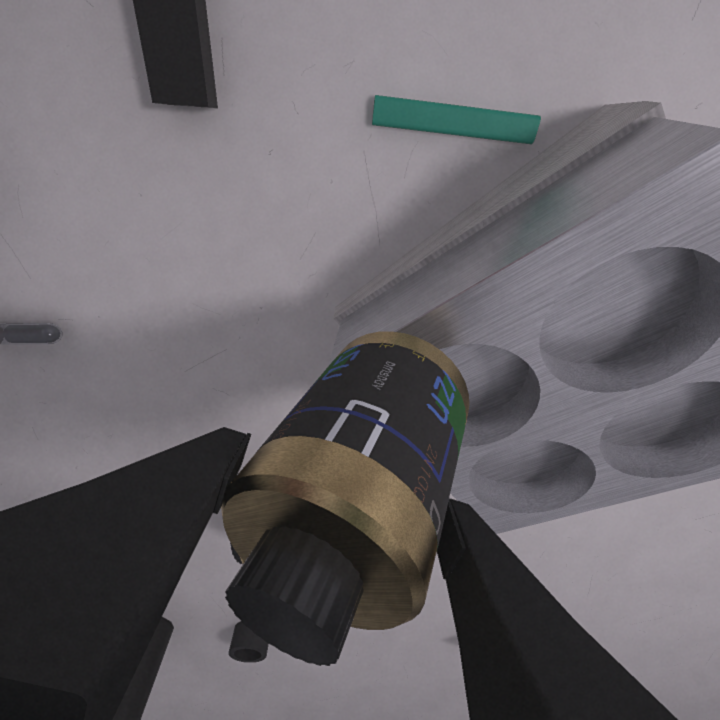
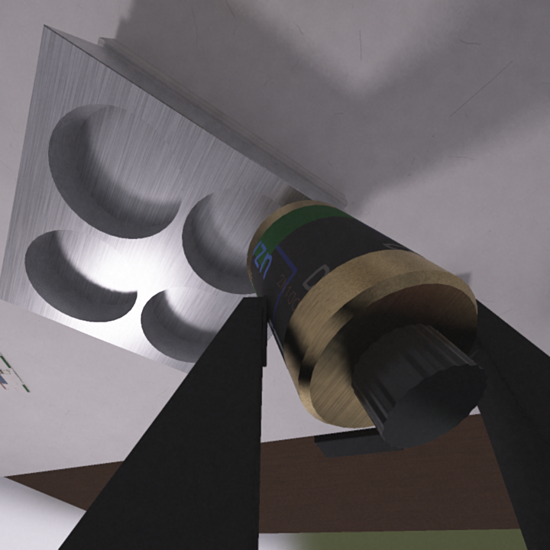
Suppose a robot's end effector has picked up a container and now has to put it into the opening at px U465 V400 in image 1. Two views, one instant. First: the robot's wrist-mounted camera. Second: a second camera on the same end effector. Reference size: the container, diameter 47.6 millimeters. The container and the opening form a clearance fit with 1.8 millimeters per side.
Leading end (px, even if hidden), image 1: (398, 391)
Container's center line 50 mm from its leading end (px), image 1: (338, 511)
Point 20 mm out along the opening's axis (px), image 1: (472, 443)
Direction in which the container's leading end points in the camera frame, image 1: [0.37, -0.50, 0.78]
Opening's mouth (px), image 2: (239, 246)
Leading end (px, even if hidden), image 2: (301, 255)
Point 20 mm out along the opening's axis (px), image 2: (234, 267)
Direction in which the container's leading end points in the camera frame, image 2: [-0.27, -0.46, 0.85]
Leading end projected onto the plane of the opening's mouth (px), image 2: (299, 247)
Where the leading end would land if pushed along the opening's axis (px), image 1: (399, 376)

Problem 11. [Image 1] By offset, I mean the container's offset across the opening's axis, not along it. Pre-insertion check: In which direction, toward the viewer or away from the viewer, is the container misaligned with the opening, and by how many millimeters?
Toward the viewer, 13.5 mm

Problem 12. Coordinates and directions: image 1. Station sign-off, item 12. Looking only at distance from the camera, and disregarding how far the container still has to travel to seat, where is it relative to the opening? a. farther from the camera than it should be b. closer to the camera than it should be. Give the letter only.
b

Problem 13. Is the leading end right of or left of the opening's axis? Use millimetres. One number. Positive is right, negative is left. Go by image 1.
-23.1

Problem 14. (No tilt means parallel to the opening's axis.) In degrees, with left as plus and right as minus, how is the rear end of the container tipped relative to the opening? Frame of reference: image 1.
+14°

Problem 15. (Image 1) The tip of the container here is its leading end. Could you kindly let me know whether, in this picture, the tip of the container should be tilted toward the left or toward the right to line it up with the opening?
The tip should be tilted toward the left.

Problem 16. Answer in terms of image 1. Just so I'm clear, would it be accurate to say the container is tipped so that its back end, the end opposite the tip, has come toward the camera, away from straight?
Yes

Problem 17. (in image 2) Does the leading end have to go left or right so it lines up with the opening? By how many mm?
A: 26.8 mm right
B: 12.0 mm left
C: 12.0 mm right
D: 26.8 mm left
D

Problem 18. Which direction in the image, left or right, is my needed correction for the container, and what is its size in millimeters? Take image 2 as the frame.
Left, 26.8 mm
